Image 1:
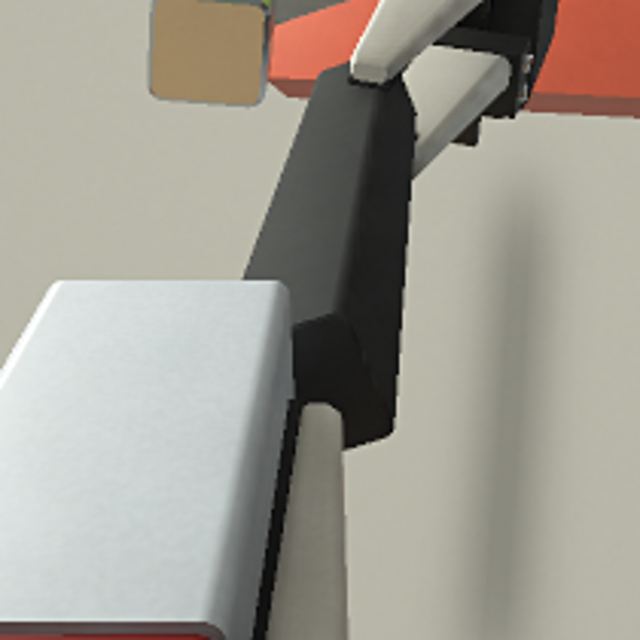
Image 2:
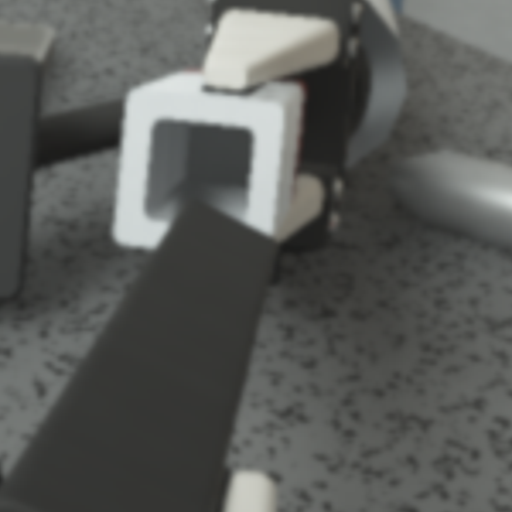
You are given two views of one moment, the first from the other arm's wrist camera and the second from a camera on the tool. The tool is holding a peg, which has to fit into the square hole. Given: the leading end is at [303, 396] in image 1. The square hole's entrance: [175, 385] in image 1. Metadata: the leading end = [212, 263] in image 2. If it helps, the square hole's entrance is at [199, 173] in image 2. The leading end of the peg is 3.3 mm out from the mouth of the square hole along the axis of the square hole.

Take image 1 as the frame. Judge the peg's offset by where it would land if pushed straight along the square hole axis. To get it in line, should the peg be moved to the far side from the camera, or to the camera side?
To the camera side, 0.7 mm.

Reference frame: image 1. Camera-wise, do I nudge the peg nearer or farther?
nearer

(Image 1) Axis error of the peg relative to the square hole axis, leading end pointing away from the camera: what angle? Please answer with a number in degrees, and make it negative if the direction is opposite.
-1

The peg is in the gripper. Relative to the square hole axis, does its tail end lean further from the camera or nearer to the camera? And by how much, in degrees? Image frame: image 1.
Further, 1 deg

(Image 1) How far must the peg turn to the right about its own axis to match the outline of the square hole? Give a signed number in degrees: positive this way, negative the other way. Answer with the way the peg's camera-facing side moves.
21

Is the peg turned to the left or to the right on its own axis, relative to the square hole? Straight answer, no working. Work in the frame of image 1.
Left

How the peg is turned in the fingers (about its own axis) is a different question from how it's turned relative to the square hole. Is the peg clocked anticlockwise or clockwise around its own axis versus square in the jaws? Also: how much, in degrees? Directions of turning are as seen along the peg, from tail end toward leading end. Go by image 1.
Clockwise, 26 deg

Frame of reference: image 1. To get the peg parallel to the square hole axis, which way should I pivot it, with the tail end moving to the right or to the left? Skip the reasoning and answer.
Left

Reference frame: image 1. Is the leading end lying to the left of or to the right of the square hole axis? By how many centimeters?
Right, 1.29 cm

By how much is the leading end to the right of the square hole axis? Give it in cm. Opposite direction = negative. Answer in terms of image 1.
1.29
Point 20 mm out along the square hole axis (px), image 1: [209, 280]
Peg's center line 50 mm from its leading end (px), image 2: [156, 389]
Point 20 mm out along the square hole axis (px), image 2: [175, 195]
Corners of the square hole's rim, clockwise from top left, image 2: [152, 116], [256, 127], [245, 231], [141, 220]
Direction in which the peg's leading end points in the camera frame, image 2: [-0.01, -0.08, 1.00]
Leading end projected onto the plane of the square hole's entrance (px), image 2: [215, 258]
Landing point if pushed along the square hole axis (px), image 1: [300, 416]
